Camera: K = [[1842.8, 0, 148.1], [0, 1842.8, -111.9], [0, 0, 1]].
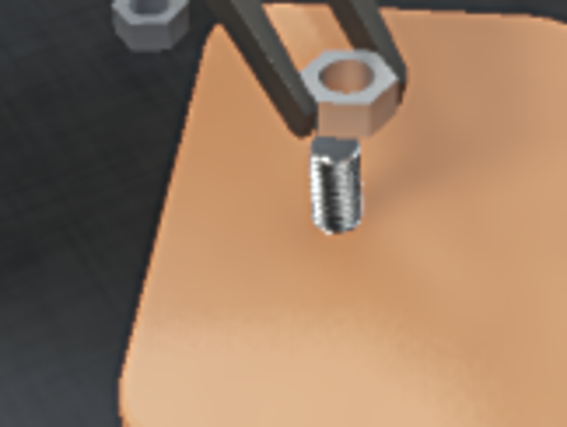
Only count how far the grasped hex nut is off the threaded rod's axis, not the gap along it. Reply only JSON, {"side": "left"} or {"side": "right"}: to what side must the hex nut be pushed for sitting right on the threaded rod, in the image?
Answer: {"side": "left"}
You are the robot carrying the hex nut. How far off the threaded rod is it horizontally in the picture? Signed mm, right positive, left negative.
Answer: +2 mm
